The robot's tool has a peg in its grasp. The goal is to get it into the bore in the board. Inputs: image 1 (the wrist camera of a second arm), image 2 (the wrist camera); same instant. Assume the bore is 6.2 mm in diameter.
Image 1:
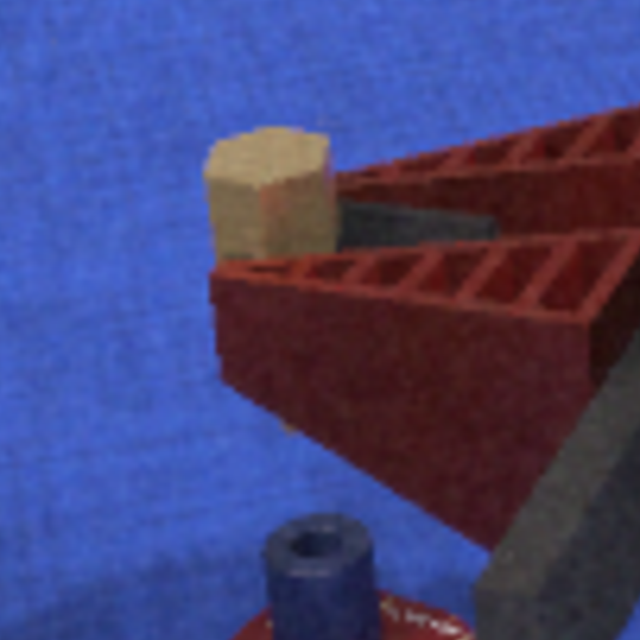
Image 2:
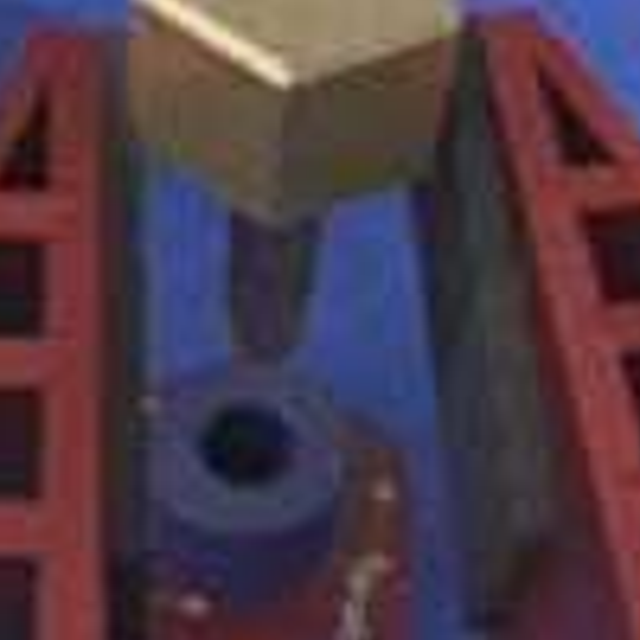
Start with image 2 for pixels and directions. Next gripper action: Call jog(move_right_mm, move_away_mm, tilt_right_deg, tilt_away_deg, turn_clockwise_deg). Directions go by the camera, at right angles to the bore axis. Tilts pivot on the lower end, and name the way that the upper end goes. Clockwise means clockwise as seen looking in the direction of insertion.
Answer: jog(0.1, 0.2, 0, 0, 0)
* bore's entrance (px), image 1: [316, 542]
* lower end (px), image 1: [302, 424]
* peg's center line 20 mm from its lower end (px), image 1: [283, 277]
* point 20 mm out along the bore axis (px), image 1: [298, 401]
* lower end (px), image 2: [262, 330]
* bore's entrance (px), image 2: [250, 443]
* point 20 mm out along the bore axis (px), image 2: [267, 302]
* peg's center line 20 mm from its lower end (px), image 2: [284, 144]
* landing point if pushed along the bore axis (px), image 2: [248, 445]
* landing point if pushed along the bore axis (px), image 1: [317, 542]

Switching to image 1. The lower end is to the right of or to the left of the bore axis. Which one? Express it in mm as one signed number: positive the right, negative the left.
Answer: 0
